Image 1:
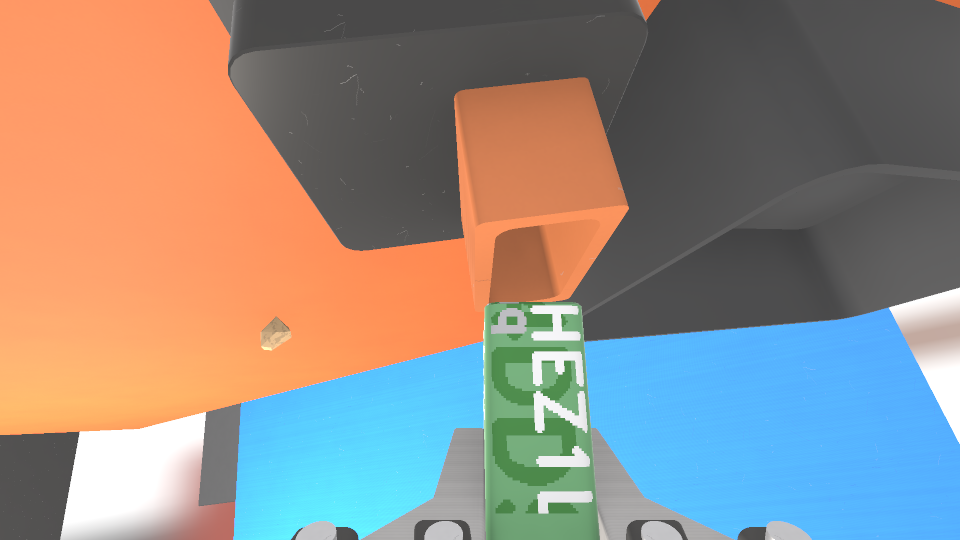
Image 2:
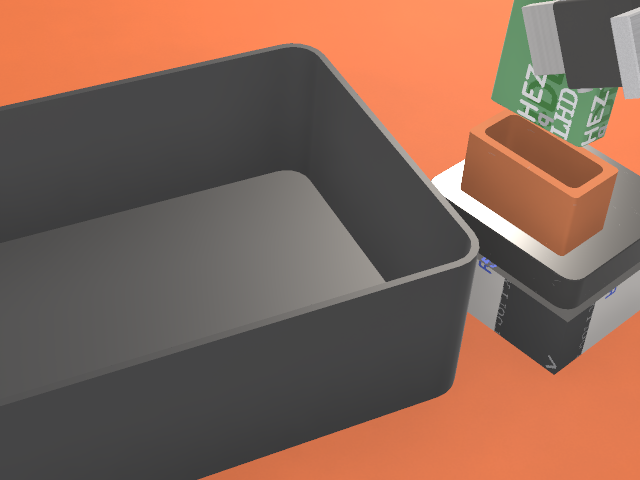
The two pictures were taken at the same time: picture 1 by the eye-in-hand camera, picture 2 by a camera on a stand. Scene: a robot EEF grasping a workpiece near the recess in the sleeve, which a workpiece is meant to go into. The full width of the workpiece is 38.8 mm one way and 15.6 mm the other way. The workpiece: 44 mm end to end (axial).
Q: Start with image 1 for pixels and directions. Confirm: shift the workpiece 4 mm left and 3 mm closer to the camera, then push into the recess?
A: No. That move goes the wrong way. Tilt the workpiece's rear end 9° right, pivoting on its leading end. Move the workpiece 4 mm right and 3 mm closer to the camera. Then slide it straight in.
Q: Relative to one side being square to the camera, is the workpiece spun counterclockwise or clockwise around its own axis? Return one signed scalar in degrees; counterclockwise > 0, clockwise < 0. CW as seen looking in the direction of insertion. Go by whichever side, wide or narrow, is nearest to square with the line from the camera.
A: -6
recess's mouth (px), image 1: [534, 271]
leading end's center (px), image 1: [522, 326]
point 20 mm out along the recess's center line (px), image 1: [555, 372]
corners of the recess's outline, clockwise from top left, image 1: [495, 231], [605, 217], [558, 297], [488, 307]
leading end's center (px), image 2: [546, 117]
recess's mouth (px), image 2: [543, 150]
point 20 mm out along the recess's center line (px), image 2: [553, 102]
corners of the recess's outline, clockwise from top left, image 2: [481, 131], [514, 112], [606, 169], [574, 190]
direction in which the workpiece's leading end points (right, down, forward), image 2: [-0.14, 0.82, 0.55]
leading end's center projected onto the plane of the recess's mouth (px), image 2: [541, 140]
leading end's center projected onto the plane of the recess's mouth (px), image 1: [514, 280]
